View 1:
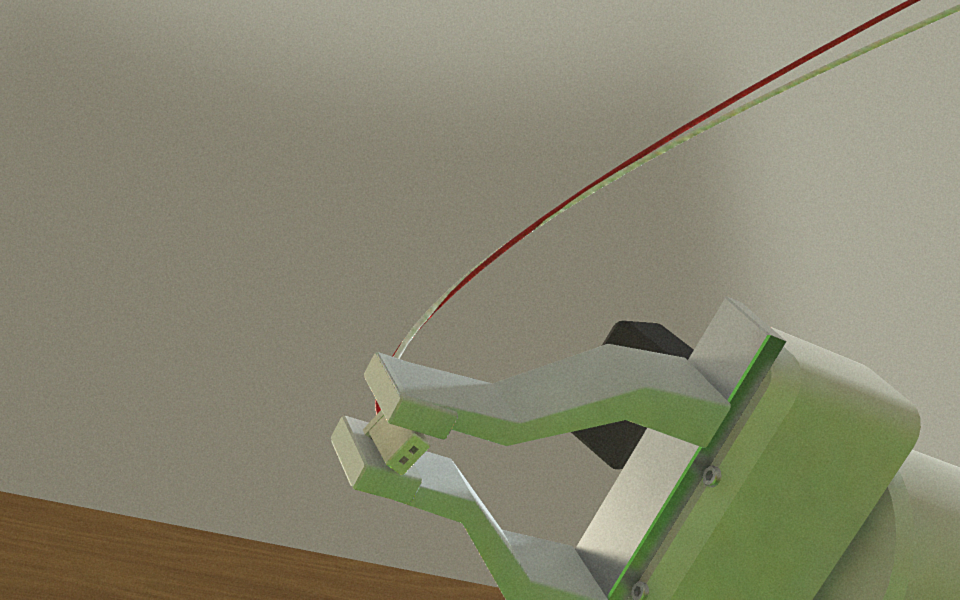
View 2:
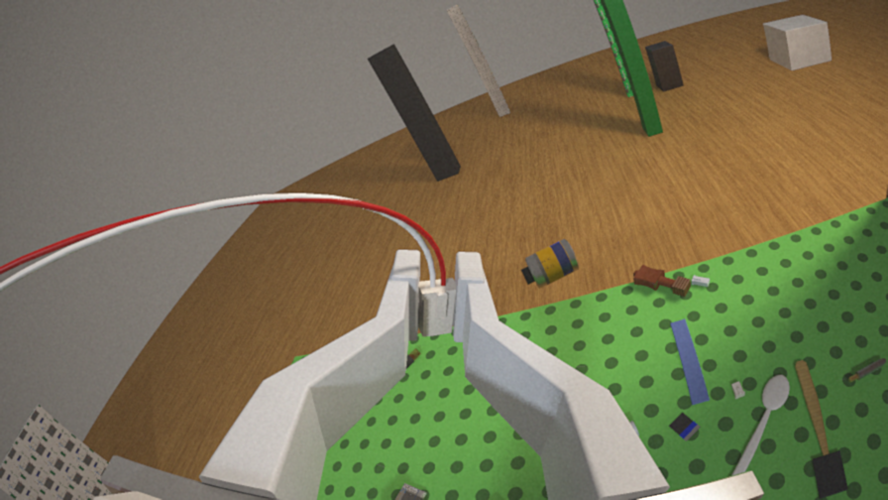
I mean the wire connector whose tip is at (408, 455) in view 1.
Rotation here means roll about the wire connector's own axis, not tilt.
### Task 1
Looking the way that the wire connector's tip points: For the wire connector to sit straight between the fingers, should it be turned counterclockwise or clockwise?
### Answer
Clockwise

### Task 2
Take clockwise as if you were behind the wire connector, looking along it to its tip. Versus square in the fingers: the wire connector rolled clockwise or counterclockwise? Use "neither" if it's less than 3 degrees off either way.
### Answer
Counterclockwise
